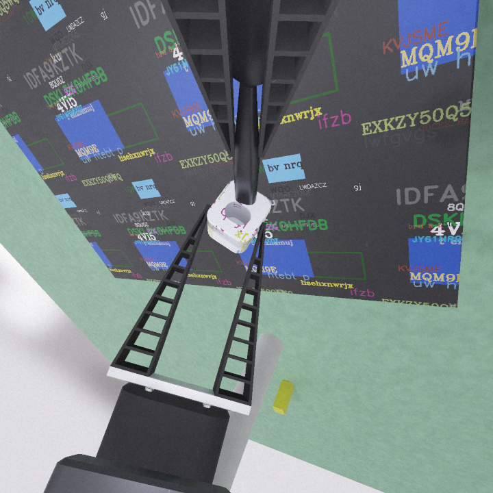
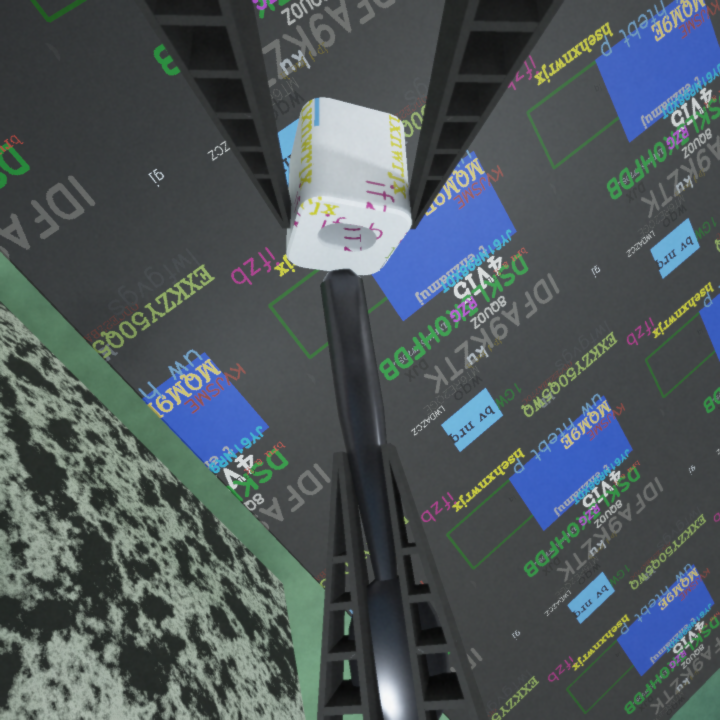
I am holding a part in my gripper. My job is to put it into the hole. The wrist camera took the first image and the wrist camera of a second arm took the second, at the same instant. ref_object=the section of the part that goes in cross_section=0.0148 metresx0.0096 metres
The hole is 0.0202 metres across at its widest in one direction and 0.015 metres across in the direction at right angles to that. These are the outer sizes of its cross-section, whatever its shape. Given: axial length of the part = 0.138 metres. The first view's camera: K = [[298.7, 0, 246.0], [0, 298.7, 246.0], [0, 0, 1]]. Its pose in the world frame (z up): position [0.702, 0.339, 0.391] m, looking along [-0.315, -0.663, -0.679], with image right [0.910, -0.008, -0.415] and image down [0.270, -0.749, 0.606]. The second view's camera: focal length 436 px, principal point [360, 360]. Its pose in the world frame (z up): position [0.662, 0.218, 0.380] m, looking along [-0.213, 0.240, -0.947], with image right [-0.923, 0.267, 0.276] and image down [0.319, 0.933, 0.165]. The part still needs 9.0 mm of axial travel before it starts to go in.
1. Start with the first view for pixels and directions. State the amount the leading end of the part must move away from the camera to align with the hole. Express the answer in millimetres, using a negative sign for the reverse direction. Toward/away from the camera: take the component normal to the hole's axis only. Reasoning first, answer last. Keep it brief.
The first view: leading end at [245, 200], hole at [237, 213]
The second view: leading end at [339, 272], hole at [347, 238]
Let g be the gap along the axis, d the offset away from the first view's camera, and s the offset to the right in the first view
s ≈ 3.0 mm
In the first view it looks 9.8 mm out along the axis: 0.34 g + 0.94 d - 0.02 s = 9.8
In the second view it looks 11.6 mm out along the axis: 0.82 g + 0.57 d + 0.02 s = 11.6
Solving: g = 9.1 mm, d = 7.2 mm
=> -7.2
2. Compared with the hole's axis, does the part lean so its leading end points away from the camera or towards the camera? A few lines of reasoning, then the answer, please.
If it were straight, the part would be seen about 23° from end-on
It's seen about 28° from end-on
Its back end leans 28 - 23 = 5° away from the camera, so its leading end points towards the camera
=> towards
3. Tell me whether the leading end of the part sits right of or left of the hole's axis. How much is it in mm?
right, 3.0 mm
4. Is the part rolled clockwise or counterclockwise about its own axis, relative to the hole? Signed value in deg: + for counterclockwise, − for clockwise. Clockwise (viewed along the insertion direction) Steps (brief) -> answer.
Across its leading end, its midline runs from [239, 199] to [251, 202]
Matched to the hole, that would run from [240, 197] to [251, 203]
So it's rolled about 18° counterclockwise
=> 18
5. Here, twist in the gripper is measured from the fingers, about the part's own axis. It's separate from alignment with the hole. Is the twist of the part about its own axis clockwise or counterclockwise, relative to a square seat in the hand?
clockwise
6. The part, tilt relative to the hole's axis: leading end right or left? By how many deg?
right, 7°
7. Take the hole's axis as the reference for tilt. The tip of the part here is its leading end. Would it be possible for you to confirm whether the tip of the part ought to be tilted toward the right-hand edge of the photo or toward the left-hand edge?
It ought to be tilted toward the left-hand edge.
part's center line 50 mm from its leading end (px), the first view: [246, 157]
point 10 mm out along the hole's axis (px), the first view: [239, 208]
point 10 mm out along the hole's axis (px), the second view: [347, 264]
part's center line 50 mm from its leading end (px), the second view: [361, 415]
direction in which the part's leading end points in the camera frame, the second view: [-0.15, -0.96, 0.25]
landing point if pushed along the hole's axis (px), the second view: [339, 250]
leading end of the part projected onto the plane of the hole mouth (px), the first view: [244, 205]
